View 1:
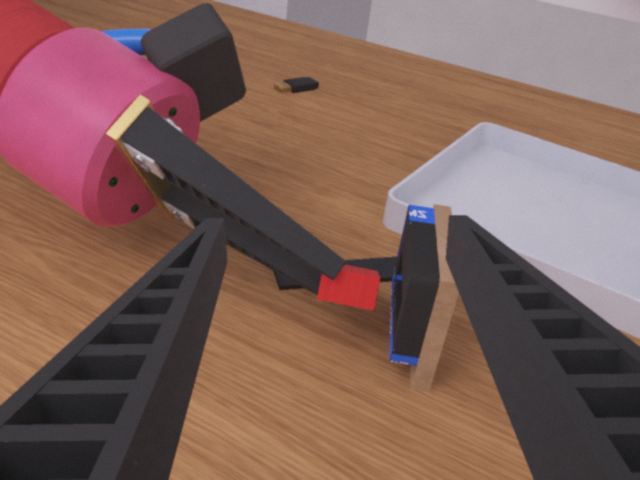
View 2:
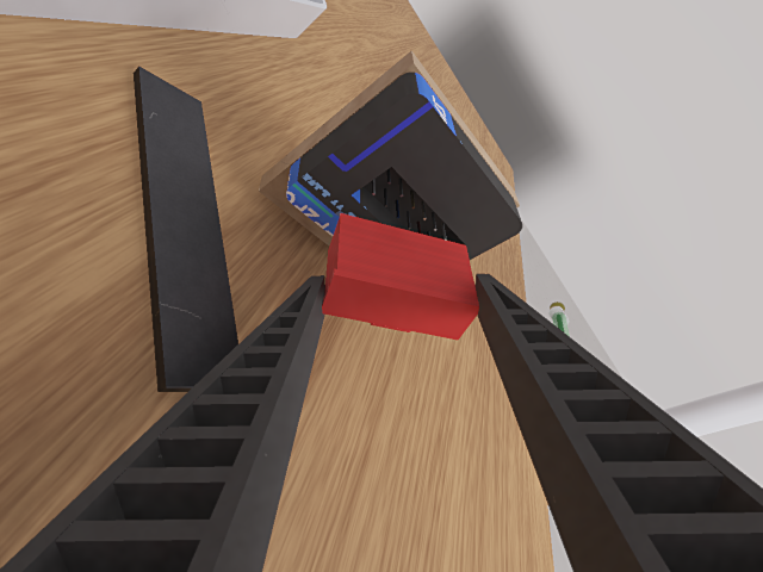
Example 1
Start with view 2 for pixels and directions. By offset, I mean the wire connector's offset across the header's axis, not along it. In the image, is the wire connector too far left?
Yes
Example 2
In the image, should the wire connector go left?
No
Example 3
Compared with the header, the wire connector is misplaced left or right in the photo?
Left
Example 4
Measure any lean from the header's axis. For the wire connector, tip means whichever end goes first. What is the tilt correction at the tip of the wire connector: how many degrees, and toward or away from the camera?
2° toward the camera
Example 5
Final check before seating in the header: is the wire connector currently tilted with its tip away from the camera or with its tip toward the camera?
It is tilted with its tip 2° away from the camera.
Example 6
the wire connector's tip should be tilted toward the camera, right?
yes
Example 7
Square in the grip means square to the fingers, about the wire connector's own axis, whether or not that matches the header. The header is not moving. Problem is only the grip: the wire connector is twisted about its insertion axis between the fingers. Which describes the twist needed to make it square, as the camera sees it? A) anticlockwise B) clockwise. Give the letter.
A
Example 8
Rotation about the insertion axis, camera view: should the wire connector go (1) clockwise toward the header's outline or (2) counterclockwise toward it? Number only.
1
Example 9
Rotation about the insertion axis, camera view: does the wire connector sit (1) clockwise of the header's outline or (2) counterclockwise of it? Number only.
2
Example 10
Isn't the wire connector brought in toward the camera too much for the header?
No
